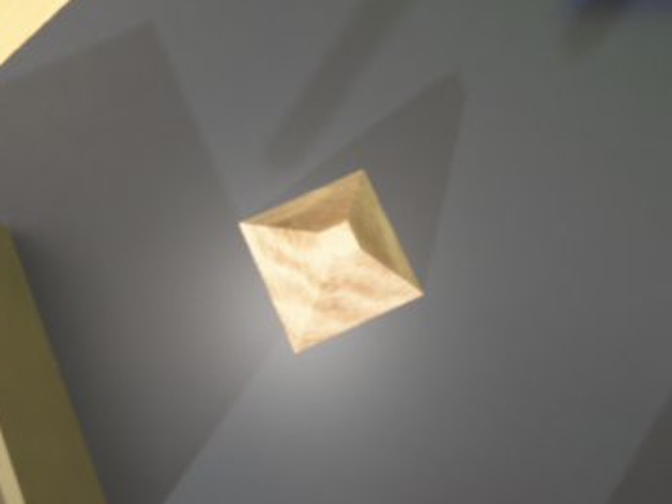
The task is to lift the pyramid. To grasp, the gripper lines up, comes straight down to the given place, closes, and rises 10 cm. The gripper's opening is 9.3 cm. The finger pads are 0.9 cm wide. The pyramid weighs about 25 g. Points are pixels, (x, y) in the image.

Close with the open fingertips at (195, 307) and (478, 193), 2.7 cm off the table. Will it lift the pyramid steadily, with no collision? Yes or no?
Yes
